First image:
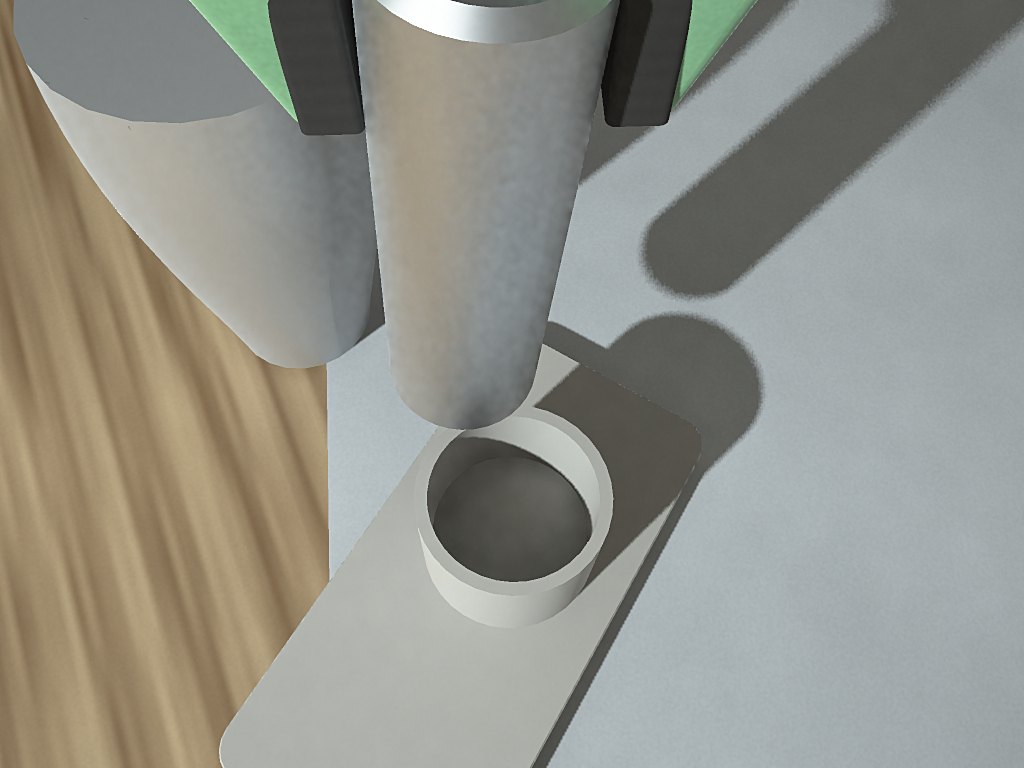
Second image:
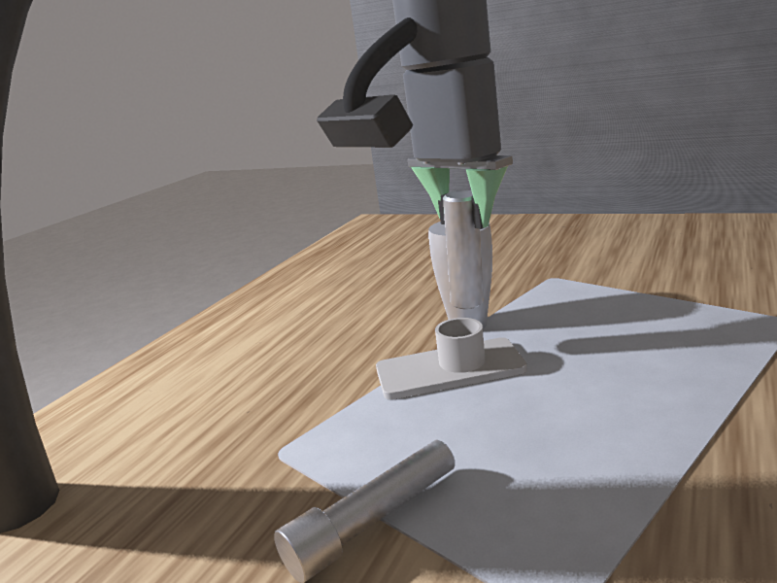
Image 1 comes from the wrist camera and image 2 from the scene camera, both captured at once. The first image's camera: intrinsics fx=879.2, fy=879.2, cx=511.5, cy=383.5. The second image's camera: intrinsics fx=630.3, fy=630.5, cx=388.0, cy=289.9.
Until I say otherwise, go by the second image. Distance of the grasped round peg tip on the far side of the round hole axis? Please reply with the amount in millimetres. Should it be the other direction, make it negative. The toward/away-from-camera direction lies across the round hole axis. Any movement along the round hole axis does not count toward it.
+21

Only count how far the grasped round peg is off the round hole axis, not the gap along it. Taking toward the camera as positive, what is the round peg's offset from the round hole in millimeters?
-21 mm

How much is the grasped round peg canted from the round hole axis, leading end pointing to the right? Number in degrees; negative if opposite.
-1.8

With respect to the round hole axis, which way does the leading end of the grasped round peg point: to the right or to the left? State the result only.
Left

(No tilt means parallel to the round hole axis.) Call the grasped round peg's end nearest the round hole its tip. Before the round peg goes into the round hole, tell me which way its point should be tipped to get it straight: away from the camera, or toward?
Toward

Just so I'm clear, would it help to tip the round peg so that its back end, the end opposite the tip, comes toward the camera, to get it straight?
No
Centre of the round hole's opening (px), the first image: [513, 495]
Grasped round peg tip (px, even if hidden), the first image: [463, 367]
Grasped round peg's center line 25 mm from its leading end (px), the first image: [467, 293]
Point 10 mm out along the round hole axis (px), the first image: [515, 476]
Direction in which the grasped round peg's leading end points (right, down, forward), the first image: [-0.08, 0.44, 0.90]
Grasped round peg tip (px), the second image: [467, 303]
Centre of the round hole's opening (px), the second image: [458, 327]
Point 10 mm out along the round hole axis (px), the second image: [457, 315]
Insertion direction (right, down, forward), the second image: [0.13, 0.92, 0.37]
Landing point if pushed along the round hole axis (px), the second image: [468, 315]
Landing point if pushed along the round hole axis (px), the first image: [464, 393]

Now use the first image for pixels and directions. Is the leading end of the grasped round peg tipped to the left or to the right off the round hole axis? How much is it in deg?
Left, 2.8°

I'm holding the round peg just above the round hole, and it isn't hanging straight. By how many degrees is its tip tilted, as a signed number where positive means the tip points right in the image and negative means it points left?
-2.8°
